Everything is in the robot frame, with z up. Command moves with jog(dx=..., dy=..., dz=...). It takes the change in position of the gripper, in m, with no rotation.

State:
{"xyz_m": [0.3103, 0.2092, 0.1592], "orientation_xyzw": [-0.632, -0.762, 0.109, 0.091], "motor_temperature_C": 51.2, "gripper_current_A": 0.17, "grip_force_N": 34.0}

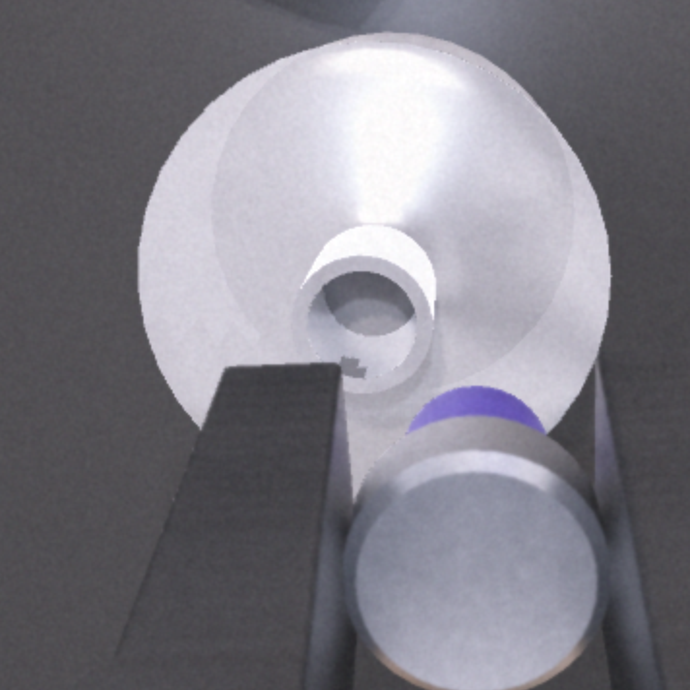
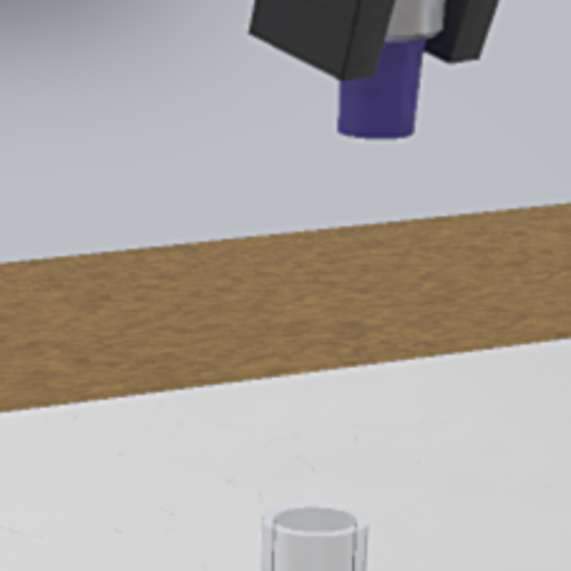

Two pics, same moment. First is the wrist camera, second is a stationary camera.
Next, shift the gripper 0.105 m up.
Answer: jog(dx=0.0000, dy=0.0000, dz=0.1050)

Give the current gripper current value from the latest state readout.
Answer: 0.17 A
